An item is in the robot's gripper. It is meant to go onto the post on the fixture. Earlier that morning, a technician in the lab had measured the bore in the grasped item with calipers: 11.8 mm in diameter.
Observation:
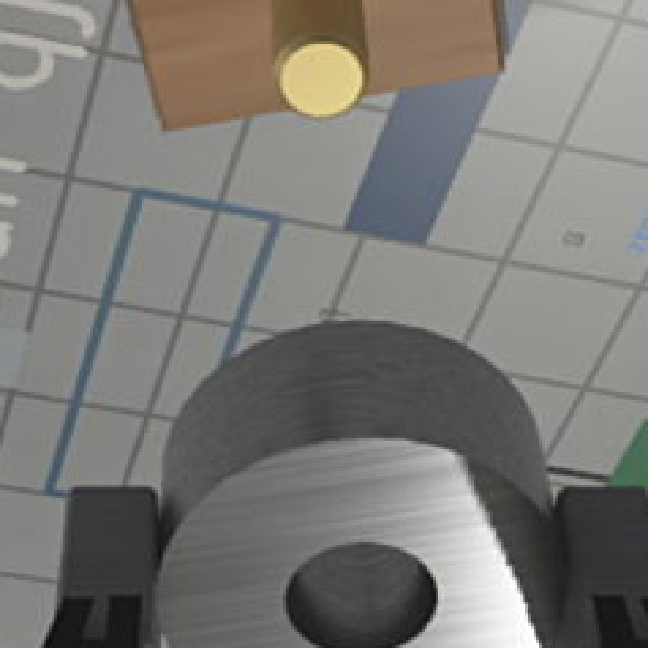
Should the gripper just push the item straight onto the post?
Yes. It's lined up and straight, so slide it straight on.
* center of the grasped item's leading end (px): [351, 474]
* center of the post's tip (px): [321, 79]
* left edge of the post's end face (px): [281, 83]
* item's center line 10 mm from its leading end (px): [358, 555]
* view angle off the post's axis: 27.9°
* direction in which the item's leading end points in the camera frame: [0.00, -0.61, 0.79]
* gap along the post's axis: 69.2 mm
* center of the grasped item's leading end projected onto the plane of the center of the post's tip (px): [321, 79]
